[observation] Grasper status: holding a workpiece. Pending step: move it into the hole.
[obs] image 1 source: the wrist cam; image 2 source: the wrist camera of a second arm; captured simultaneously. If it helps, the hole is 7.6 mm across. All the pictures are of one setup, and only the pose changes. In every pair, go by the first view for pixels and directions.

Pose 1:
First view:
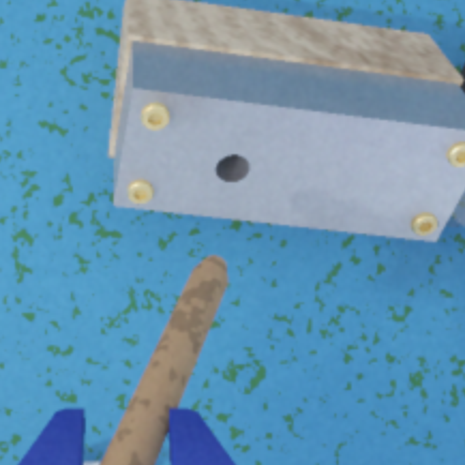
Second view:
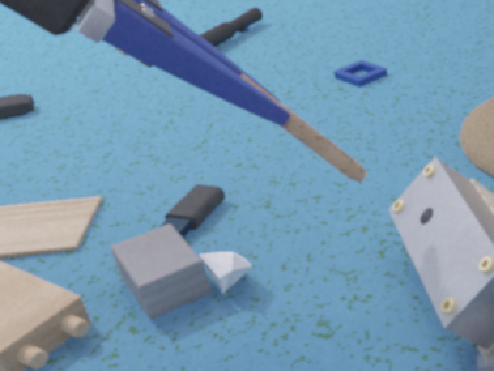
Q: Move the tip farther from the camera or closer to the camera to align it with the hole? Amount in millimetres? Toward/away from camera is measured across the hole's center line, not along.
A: closer, 0.1 mm
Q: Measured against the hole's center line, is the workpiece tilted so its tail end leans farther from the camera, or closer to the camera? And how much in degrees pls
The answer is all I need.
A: closer, 7.0°
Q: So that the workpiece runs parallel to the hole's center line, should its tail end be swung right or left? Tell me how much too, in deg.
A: right, 20.7°
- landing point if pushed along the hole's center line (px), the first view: (202, 174)
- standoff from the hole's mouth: 28.8 mm

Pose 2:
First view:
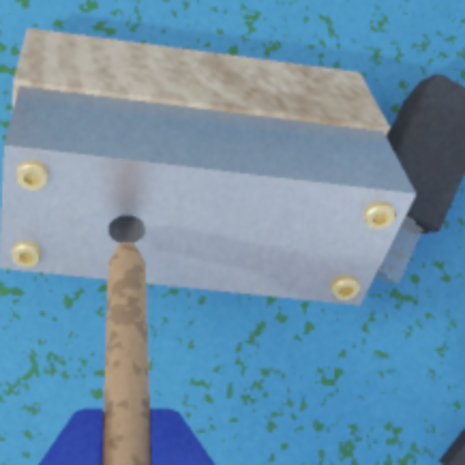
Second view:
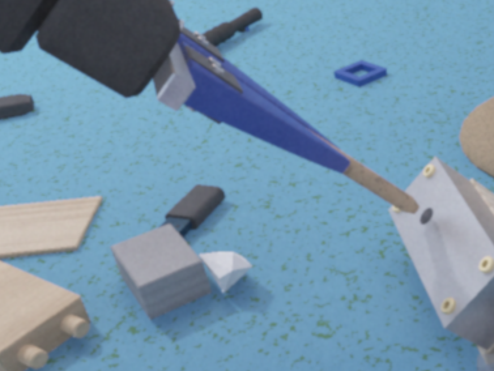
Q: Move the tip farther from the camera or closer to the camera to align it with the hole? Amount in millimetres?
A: 0.0 mm
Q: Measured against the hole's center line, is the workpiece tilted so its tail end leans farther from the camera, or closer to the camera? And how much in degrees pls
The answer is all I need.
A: 0.0°
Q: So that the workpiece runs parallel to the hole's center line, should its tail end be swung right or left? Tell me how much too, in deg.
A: 0.0°
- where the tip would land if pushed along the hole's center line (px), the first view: (126, 229)
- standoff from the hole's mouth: 6.1 mm
